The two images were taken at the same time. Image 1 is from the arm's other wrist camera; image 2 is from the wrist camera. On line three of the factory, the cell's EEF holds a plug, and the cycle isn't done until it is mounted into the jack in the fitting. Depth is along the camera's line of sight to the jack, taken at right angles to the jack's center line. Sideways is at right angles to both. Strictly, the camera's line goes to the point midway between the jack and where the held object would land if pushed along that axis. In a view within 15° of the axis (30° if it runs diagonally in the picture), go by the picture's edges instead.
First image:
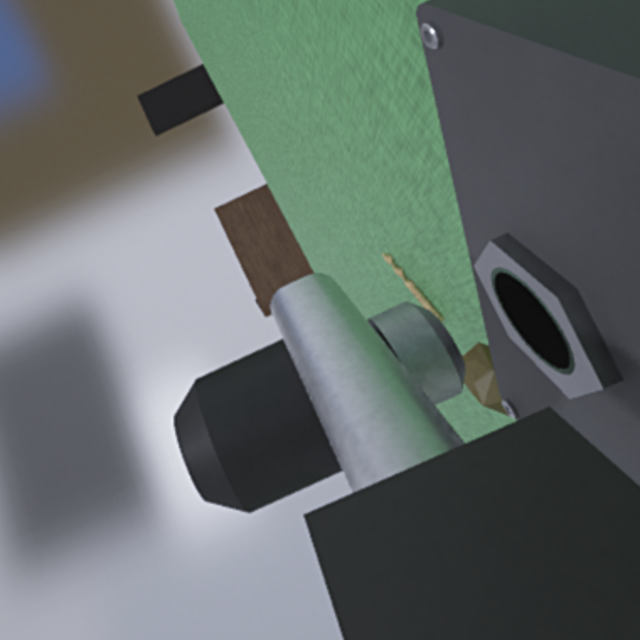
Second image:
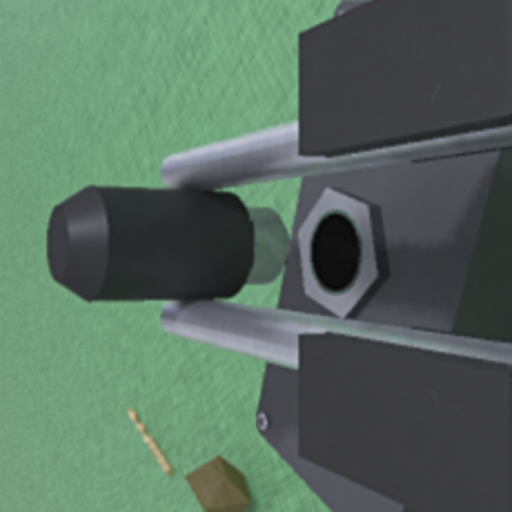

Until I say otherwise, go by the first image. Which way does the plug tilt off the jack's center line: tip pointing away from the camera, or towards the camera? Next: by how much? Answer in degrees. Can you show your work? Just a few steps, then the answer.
If it were straight, the plug would be seen about 77° from end-on
It's seen about 77° from end-on
Its tail end leans 77 - 77 = 0°
Answer: 0 degrees

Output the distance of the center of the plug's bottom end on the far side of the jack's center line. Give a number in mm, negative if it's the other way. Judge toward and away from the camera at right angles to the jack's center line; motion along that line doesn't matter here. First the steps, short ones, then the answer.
The first image: tip at (444, 340), jack at (529, 319)
The second image: tip at (274, 245), jack at (334, 252)
Let g be the gap along the axis, d the offset away from the first image's camera, and s the offset downward in the first image
s ≈ -2.8 mm
In the first image it looks 15.4 mm out along the axis: 0.94 g + 0.33 d = 15.4
In the second image it looks -1.6 mm across the axis (down is positive): 0.59 d + 0.81 s = -1.6
Solving: g = 16.0 mm, d = 1.1 mm
Answer: 1.1

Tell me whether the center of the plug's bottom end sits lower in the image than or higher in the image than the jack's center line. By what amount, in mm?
higher, 2.8 mm

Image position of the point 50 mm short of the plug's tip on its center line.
(216, 444)

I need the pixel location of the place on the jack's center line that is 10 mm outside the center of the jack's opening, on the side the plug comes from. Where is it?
(481, 340)

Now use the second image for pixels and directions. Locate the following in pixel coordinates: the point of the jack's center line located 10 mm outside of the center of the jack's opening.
(301, 252)

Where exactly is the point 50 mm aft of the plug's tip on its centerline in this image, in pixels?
(82, 243)

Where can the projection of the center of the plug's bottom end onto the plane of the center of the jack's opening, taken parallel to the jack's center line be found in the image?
(328, 245)

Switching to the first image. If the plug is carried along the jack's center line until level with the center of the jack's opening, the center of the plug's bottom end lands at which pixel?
(518, 306)

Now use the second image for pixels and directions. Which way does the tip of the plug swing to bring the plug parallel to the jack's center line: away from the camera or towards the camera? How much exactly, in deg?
towards, 1 degree
